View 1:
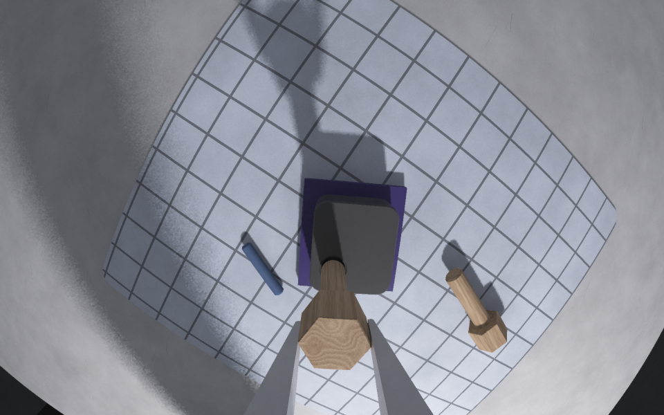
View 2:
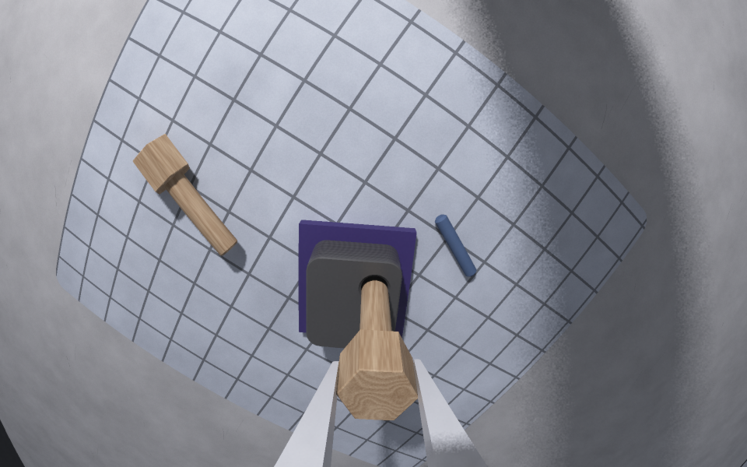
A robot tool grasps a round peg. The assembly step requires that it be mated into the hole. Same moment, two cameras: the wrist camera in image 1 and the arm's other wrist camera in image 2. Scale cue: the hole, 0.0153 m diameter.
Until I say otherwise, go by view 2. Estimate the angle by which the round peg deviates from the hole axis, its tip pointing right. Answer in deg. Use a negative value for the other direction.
0
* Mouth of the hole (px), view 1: [333, 268]
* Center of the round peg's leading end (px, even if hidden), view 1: [333, 270]
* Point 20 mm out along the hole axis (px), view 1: [333, 281]
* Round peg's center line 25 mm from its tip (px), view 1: [333, 286]
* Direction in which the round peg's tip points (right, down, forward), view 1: [-0.01, -0.19, 0.98]
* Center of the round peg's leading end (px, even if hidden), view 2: [374, 291]
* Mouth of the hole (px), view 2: [374, 289]
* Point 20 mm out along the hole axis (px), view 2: [375, 307]
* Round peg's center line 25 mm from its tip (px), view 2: [375, 315]
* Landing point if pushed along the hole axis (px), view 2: [374, 289]
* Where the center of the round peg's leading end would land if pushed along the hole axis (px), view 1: [332, 268]

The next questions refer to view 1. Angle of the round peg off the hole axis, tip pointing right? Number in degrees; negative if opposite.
0

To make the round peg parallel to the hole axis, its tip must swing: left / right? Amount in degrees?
0°
